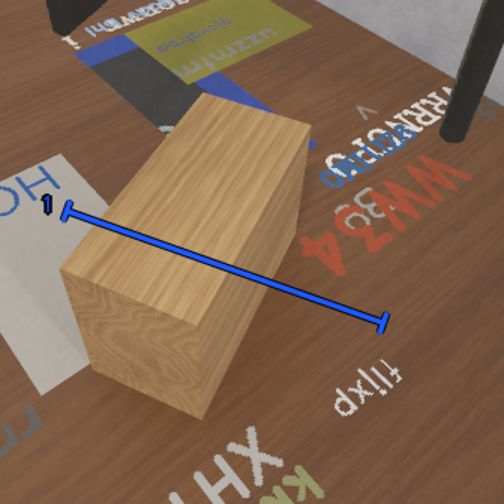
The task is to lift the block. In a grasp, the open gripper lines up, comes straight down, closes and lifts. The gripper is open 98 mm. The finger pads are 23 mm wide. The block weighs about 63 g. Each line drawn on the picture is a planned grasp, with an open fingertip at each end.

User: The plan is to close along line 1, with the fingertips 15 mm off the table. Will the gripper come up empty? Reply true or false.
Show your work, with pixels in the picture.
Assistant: Open fingertips: (66, 211) and (383, 323)
Way in: clear.
The fingers overlap it by 32 mm from their tips.
Width at the pads: 32 mm
Once gripped, the pads press on it head-on.
Weight: about 63 g
Center of mass: (202, 247), 2 mm horizontally from the middle of where it's gripped
The pads can hold that.
Answer: false
